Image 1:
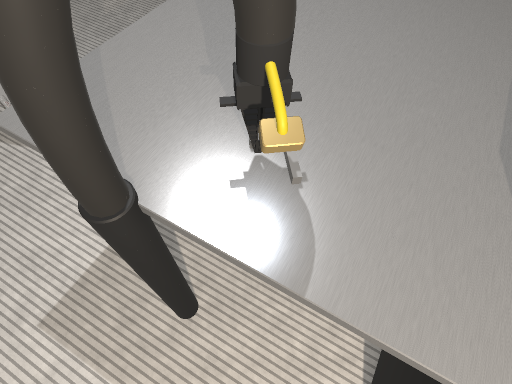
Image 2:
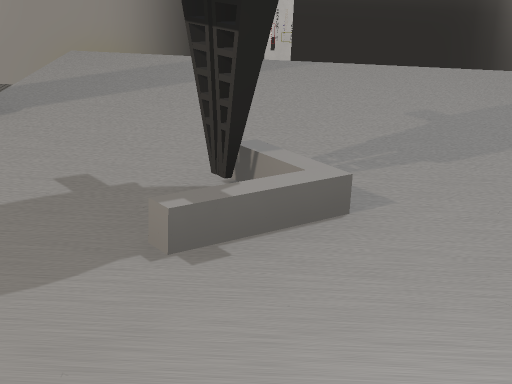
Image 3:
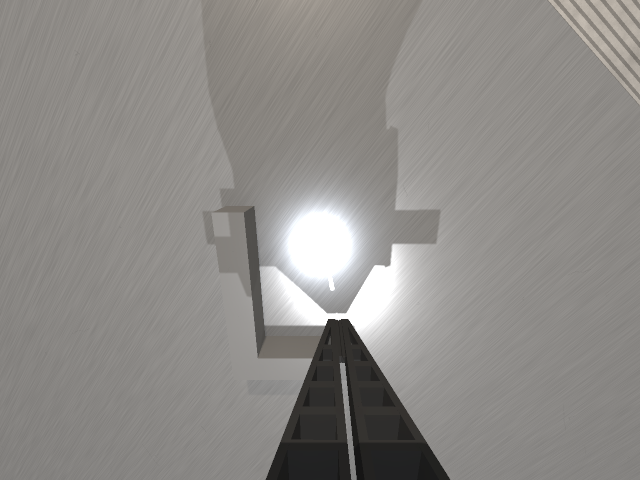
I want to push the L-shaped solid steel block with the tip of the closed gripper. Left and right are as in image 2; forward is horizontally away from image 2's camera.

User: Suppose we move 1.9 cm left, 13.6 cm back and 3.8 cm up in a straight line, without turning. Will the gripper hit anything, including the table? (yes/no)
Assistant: no
